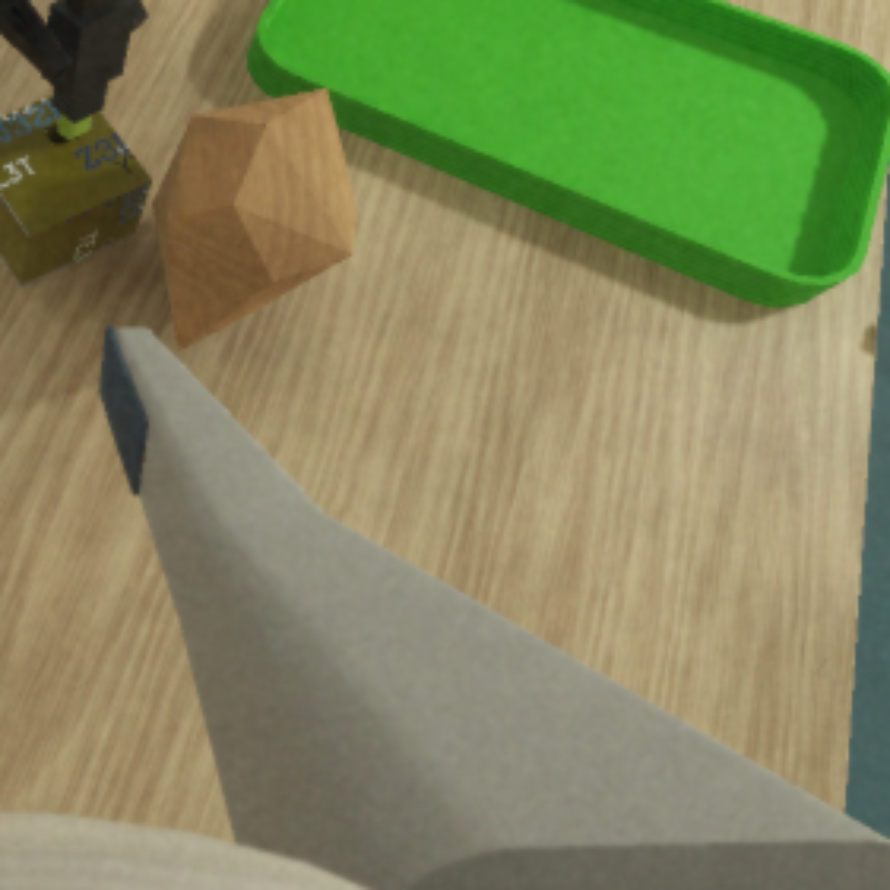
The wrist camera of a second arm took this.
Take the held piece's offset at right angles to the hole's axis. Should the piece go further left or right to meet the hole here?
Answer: left
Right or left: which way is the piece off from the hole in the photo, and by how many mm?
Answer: Right, 2.7 mm
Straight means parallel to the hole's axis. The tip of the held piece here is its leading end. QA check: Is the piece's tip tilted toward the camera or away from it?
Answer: The tip is tilted 10° toward the camera.
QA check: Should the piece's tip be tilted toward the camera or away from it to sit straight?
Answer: The tip should be tilted 10° away from the camera.
